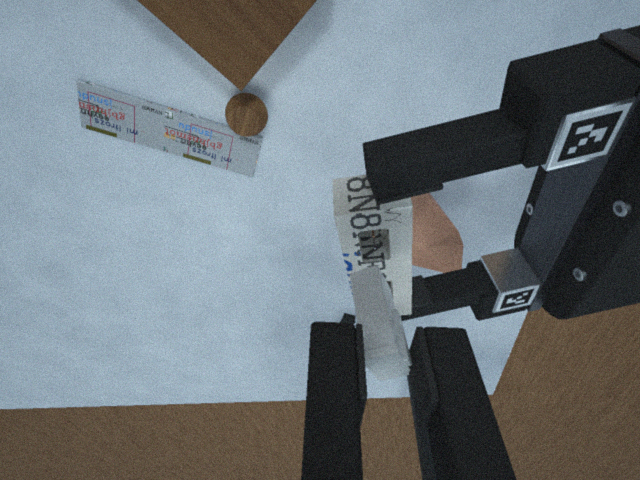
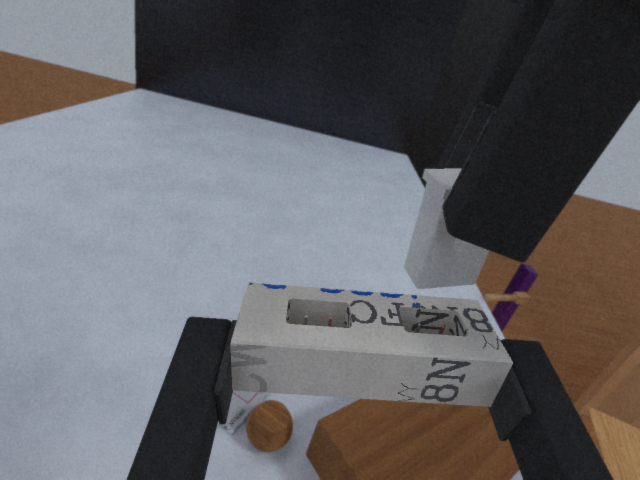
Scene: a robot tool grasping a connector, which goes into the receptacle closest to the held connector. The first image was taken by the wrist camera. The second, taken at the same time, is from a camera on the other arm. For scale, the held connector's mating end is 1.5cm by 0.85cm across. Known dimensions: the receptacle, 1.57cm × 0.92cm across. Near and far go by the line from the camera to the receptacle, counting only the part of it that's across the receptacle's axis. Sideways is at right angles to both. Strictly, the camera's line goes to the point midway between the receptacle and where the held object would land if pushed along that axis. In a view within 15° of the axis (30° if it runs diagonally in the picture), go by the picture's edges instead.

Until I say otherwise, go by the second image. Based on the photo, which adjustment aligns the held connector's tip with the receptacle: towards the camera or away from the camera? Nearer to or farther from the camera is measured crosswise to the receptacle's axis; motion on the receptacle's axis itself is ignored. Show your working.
The second image: tip at [438, 275], receptacle at [432, 321]
The first image: tip at [370, 281], receptacle at [374, 246]
Let g be the gap along the axis, d the offset away from the second image's camera, and s the offset to the right in the second image
s ≈ -1.9 mm
In the second image it looks 10.5 mm out along the axis: 0.78 g + 0.62 d + 0.01 s = 10.5
In the first image it looks -2.5 mm across the axis (right is positive): -0.9 d + 0.43 s = -2.5
Solving: g = 12.0 mm, d = 1.9 mm
Answer: towards
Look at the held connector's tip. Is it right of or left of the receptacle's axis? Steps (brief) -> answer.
Tip at [438, 275], receptacle at [432, 321]
Gap along the axis ≈ 11.9 mm
Pushed straight in, it lands at [426, 313]
Its miss has a component of 8.0 px left
Scale that way ≈ 4.22 px/mm
Offset = 8.0 / 4.22 = 1.9 mm
Answer: left
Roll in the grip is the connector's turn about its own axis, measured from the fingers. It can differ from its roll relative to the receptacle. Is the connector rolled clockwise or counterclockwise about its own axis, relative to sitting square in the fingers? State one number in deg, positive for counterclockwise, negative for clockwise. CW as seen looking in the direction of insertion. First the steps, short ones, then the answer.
Across its tip, its midline runs from [409, 278] to [466, 273]
Square in the fingers, that would run from [406, 269] to [470, 282]
So it's rolled about 25° counterclockwise
Answer: 25
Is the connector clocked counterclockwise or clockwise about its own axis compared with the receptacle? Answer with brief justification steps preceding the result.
Across its tip, its midline runs from [409, 278] to [466, 273]
Matched to the receptacle, that would run from [407, 273] to [469, 278]
So it's rolled about 12° counterclockwise
Answer: counterclockwise
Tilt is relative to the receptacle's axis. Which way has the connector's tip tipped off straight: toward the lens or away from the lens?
Away from the lens, by 4°.
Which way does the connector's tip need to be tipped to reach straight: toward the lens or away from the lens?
Toward the lens, by 4°.
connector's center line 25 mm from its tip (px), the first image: [388, 366]
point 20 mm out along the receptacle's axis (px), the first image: [382, 303]
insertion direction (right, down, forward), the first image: [-0.01, -0.77, 0.63]
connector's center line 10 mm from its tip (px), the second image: [450, 241]
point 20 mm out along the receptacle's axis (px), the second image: [454, 253]
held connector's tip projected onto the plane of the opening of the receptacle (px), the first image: [367, 249]
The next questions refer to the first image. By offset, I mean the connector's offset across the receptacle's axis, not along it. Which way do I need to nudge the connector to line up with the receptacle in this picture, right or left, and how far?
Right, 2.5 mm
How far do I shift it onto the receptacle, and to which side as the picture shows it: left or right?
2.5 mm to the right
